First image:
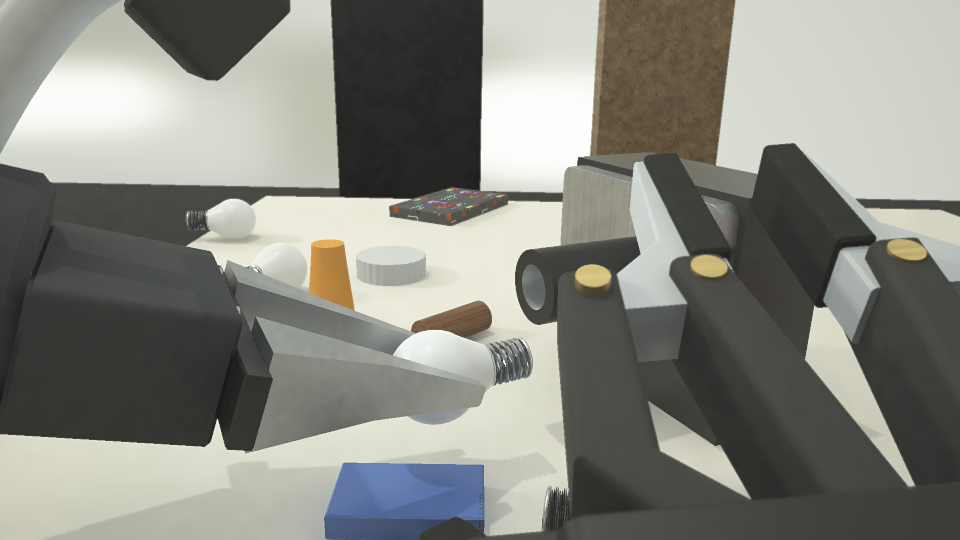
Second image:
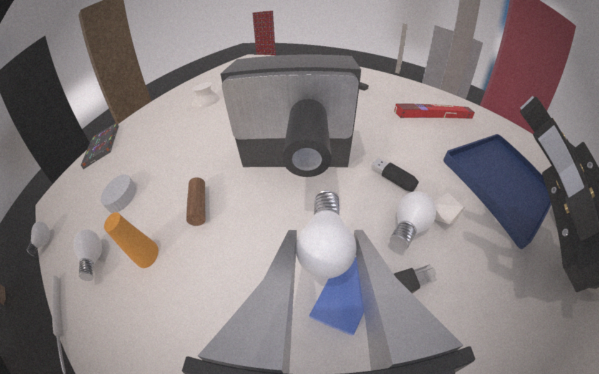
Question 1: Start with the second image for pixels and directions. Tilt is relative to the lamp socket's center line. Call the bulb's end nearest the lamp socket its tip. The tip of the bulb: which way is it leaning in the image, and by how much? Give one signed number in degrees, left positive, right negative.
-2.5°
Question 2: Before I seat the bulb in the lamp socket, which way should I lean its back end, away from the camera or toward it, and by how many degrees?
Toward the camera, by 2.2 degrees.
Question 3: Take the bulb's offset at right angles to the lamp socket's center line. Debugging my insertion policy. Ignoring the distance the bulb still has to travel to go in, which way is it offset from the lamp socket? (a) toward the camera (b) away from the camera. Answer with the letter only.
b
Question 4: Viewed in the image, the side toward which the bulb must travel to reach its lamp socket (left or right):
Left
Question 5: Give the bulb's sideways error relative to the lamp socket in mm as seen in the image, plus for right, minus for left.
+10.4 mm
